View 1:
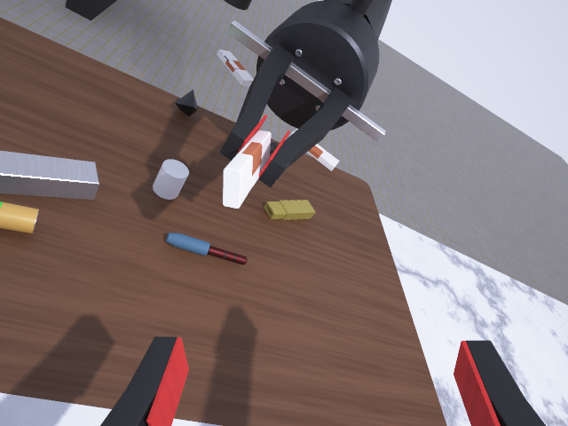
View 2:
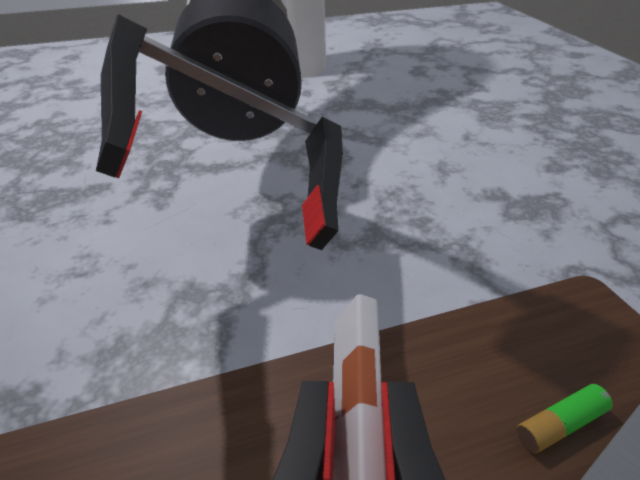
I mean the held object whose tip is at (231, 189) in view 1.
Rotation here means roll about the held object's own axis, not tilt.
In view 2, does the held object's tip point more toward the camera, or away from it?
Away

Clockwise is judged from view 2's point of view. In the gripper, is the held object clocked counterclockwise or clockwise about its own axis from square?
Clockwise
